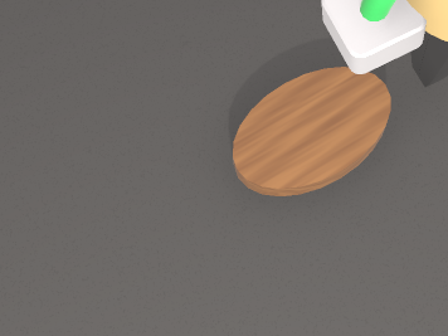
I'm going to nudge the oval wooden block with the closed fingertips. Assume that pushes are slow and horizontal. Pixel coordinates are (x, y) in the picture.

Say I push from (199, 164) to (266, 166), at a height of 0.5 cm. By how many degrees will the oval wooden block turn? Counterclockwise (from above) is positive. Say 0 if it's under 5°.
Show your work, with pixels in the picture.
In the picture, it goes mostly right.
The center of mass is at (312, 130).
The push's line passes below the center of mass.
Pushing right, below the center of mass, turns it counterclockwise.
Answer: 15
